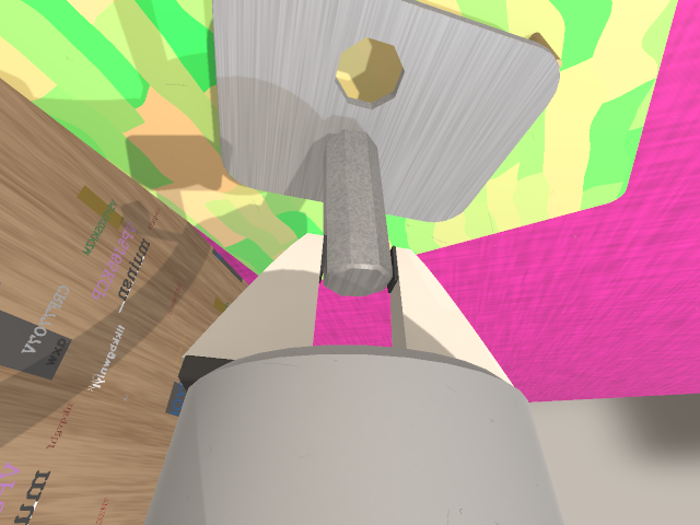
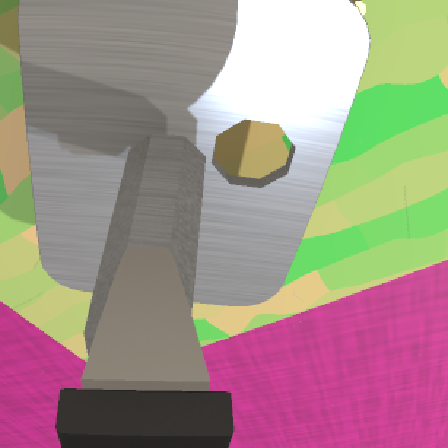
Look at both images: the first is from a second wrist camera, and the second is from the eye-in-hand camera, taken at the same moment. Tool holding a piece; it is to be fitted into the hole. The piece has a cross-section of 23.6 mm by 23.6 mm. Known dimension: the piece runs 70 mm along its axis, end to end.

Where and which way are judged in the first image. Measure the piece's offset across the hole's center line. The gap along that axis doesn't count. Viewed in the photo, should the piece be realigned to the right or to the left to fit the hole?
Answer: Right

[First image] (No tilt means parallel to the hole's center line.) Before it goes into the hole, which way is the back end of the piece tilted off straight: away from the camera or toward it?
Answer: The back end is tilted 4.3° away from the camera.

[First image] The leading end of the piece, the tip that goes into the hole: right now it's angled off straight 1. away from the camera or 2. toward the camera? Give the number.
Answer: 2

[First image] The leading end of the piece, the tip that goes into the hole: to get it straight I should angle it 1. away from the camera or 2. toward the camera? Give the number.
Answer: 1

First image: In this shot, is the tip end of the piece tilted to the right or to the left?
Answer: It's tilted to the left.

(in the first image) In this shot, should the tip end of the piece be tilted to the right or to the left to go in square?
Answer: It should be tilted to the right.

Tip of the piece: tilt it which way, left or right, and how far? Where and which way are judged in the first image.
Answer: 1.9° to the right

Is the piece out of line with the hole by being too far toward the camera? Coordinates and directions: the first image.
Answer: No

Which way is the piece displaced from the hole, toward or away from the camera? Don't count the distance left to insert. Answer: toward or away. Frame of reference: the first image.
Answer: away

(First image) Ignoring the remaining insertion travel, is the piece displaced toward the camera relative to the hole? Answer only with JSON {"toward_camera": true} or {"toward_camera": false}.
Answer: {"toward_camera": false}
